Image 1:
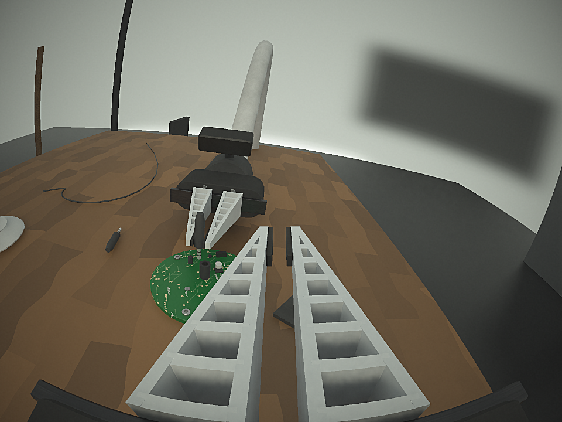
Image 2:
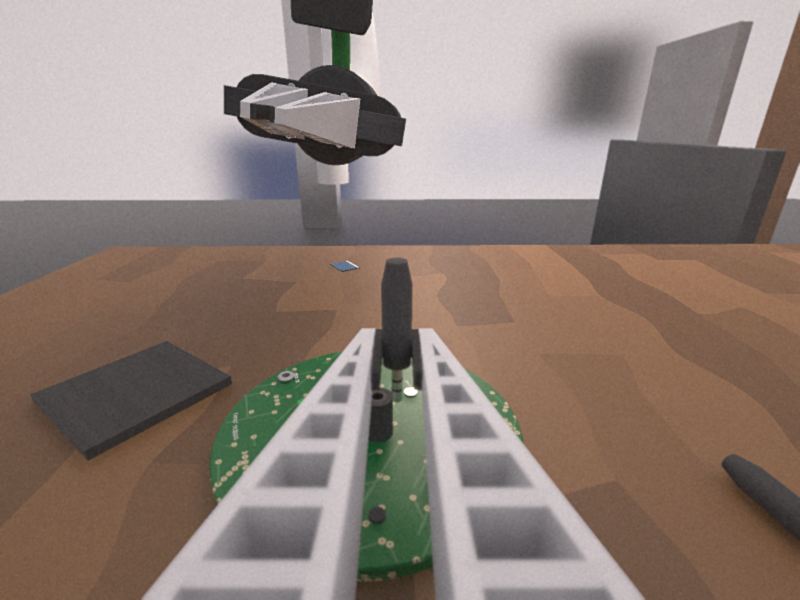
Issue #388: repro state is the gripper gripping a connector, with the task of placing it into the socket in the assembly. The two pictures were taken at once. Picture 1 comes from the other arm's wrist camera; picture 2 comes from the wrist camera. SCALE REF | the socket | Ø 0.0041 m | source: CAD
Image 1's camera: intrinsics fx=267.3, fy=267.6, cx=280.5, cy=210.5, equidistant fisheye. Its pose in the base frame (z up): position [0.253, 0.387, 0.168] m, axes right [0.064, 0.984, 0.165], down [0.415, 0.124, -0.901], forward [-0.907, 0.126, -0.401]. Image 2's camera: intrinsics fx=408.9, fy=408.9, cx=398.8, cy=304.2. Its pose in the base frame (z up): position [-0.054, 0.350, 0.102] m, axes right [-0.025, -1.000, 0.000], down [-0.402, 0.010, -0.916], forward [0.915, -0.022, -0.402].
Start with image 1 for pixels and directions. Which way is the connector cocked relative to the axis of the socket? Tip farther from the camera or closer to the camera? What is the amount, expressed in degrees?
0°
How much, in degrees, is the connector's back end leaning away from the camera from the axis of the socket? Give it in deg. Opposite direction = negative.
0
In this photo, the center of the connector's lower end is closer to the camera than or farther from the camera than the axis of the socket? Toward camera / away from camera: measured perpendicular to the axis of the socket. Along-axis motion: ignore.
Farther
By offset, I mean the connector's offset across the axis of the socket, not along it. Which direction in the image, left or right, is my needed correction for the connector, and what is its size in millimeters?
Right, 5.5 mm
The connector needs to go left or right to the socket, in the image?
Right
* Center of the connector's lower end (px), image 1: (199,258)
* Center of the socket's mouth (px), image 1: (204,263)
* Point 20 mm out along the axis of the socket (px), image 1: (205,245)
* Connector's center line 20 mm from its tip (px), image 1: (199,240)
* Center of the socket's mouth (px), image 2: (377,396)
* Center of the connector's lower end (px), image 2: (397,400)
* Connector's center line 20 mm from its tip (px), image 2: (397,345)
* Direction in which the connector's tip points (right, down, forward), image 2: [0.00, 0.92, 0.40]
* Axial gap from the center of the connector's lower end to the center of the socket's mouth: 1.6 mm
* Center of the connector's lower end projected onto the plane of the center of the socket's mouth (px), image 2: (397,404)
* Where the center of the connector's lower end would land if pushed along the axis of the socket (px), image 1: (199,260)
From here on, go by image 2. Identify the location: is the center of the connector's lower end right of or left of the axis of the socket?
Right
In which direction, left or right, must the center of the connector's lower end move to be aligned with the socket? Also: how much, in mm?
6.3 mm left
